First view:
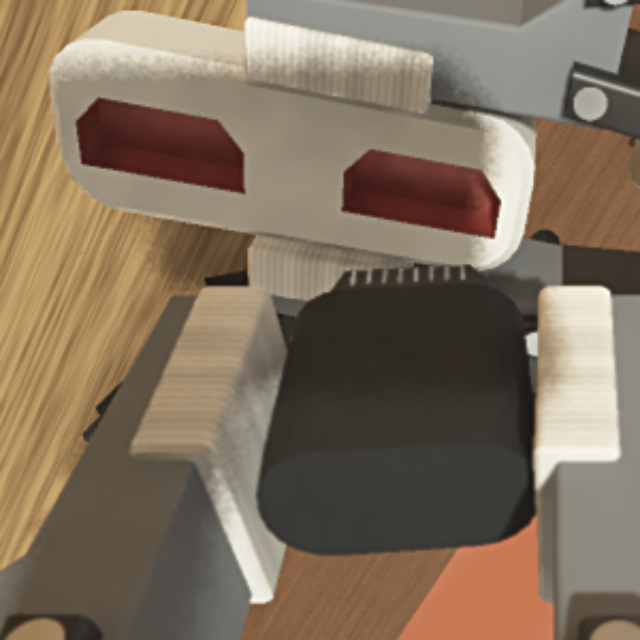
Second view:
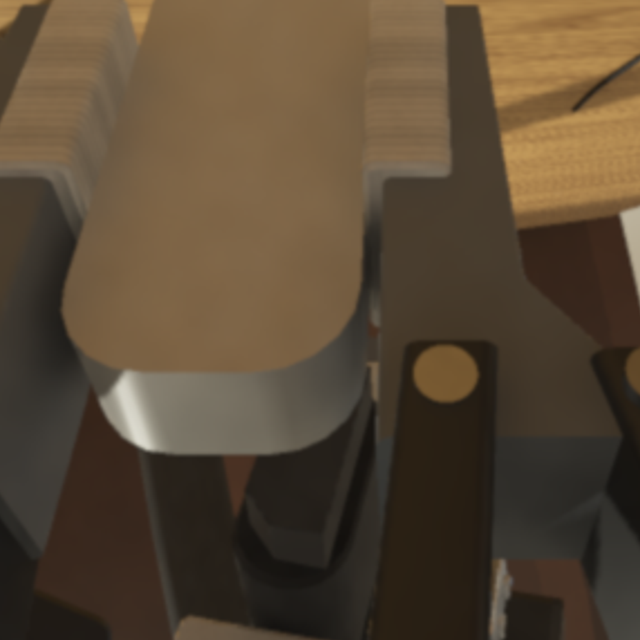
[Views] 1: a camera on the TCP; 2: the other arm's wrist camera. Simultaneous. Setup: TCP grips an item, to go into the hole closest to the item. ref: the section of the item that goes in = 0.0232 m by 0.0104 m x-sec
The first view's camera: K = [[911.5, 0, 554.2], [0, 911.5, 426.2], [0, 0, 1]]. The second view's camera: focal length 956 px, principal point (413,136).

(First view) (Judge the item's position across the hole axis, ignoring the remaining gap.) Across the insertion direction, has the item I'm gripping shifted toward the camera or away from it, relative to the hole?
It has shifted away from the camera.
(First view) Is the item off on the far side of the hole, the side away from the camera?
Yes
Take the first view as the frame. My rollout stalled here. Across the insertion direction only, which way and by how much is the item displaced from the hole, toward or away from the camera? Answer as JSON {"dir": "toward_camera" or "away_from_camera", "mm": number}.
{"dir": "away_from_camera", "mm": 4.5}
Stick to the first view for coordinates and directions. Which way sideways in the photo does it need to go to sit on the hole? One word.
left
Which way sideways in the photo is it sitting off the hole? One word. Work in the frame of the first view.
right
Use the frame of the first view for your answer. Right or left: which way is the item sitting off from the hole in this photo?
right
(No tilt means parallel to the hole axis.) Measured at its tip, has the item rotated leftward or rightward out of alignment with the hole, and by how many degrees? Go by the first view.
Leftward, 5°
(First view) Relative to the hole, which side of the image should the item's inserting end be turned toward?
Right
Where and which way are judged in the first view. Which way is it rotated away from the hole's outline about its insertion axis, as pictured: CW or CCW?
CCW
